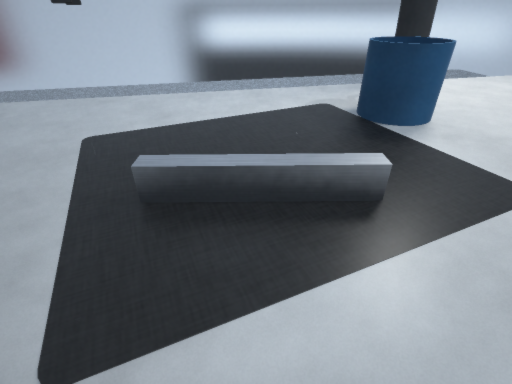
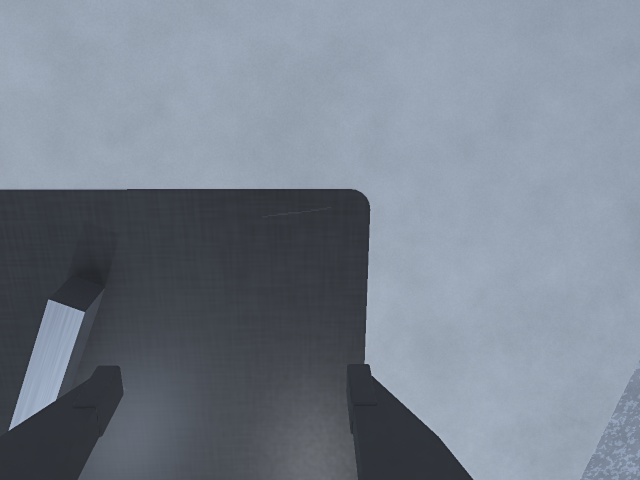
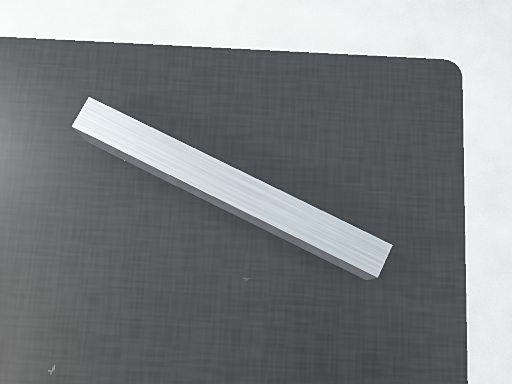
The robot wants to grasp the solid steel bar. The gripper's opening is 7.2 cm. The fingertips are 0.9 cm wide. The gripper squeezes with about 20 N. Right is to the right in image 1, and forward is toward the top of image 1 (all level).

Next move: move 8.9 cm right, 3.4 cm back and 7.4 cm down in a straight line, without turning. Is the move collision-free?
Yes.
